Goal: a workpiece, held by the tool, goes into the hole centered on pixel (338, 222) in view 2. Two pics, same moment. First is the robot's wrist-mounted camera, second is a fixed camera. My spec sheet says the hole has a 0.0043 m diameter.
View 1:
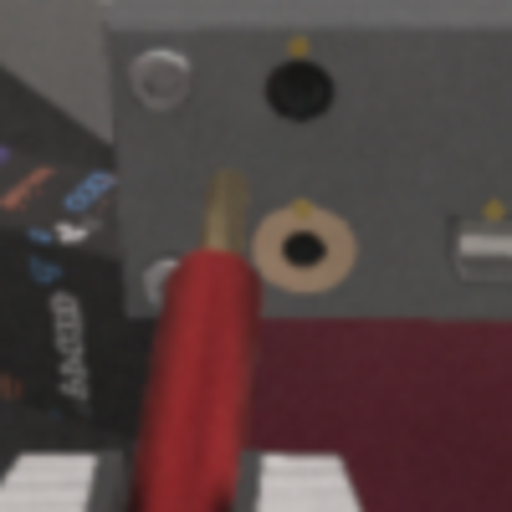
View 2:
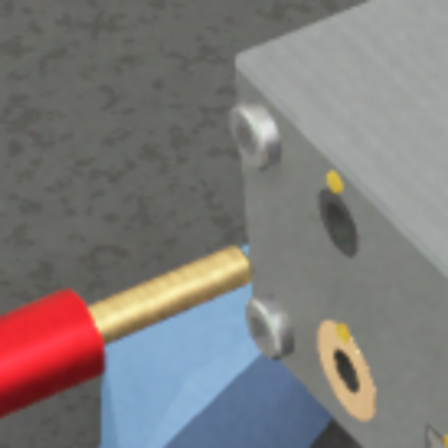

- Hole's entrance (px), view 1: (299, 90)
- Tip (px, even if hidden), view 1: (228, 183)
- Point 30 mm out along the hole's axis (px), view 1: (284, 263)
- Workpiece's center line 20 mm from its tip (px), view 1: (212, 303)
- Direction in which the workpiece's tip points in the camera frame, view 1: [0.03, -0.46, 0.89]
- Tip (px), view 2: (245, 263)
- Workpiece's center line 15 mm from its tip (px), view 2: (110, 320)
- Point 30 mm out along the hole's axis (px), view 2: (62, 339)
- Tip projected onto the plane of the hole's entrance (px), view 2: (304, 238)
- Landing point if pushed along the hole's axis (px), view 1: (233, 148)
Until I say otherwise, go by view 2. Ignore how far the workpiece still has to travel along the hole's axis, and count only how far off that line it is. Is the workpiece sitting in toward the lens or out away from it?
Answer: out
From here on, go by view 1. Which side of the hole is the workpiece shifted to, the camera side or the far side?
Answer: The far side, 7.4 mm.
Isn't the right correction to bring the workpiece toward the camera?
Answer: Yes
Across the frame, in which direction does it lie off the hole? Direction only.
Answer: left
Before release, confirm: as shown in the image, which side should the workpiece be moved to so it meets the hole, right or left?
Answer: Right
